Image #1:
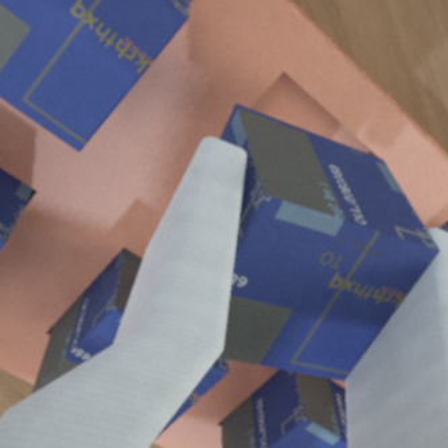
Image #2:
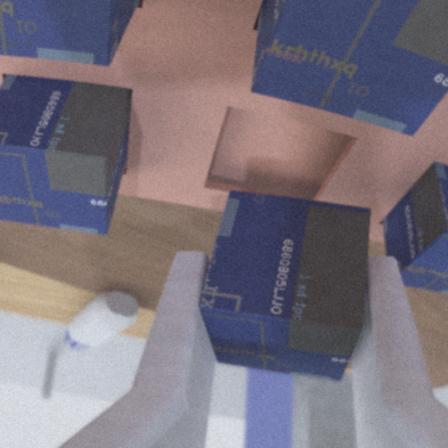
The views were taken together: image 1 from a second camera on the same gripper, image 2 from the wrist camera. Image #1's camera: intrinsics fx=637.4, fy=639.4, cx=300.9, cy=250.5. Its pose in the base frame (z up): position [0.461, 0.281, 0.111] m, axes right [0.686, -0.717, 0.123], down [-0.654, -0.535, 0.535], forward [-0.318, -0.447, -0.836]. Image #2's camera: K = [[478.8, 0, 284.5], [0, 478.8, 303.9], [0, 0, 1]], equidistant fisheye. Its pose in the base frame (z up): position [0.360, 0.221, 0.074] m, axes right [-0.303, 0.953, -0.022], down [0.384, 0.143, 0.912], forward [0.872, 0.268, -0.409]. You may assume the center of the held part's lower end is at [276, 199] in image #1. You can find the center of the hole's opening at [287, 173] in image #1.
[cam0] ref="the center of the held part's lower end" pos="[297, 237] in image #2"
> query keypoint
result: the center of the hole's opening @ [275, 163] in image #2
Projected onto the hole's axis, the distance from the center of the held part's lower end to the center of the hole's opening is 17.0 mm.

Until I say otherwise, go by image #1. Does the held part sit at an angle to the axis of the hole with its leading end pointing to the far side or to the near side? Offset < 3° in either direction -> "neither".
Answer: Near side
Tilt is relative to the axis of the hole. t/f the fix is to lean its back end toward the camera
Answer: true
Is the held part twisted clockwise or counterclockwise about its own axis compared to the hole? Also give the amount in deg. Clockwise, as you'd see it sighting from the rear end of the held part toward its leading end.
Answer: 17° counterclockwise
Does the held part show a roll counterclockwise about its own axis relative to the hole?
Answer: Yes
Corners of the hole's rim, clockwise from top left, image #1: [283, 70], [387, 165], [290, 258], [184, 180]
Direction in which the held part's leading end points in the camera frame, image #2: [0.15, -0.88, 0.45]
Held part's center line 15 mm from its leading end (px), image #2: [285, 307]
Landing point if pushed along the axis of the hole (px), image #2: [298, 169]
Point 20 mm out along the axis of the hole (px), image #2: [271, 245]
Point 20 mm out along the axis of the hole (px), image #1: [301, 230]
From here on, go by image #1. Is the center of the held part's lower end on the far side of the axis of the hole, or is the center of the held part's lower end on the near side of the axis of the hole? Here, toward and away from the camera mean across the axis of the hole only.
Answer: Near side
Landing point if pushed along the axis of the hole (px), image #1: [267, 153]
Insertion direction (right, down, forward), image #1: [-0.12, -0.53, 0.84]
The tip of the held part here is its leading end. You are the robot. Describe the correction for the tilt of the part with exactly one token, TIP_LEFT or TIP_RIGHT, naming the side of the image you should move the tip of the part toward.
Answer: TIP_RIGHT
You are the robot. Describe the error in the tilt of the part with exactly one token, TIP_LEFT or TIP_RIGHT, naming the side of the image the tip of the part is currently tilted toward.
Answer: TIP_LEFT
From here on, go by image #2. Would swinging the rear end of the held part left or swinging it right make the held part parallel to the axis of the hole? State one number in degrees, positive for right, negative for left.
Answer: 7
